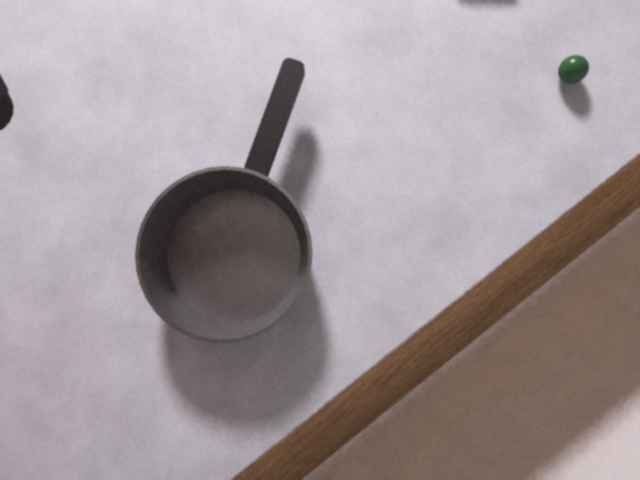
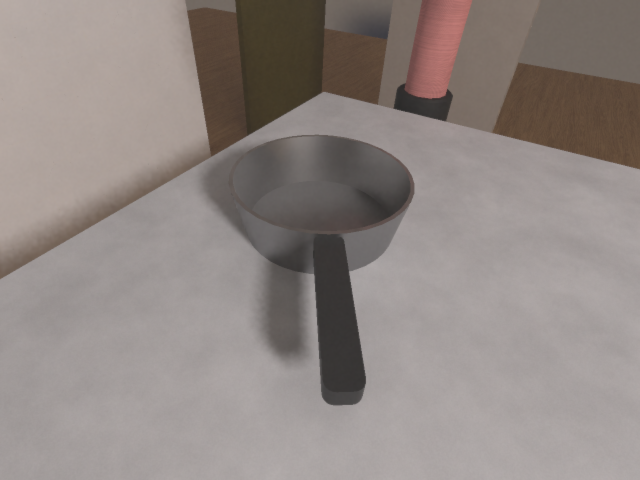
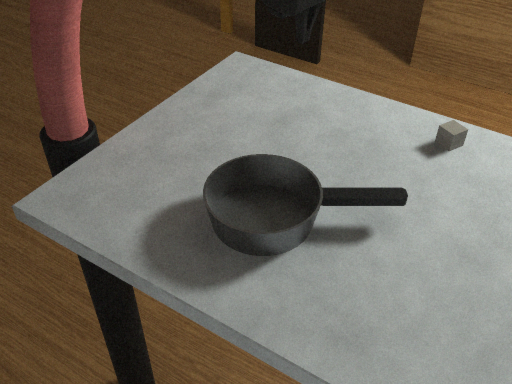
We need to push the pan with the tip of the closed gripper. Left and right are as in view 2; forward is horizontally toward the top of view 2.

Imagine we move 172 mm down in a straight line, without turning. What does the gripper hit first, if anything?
Nothing
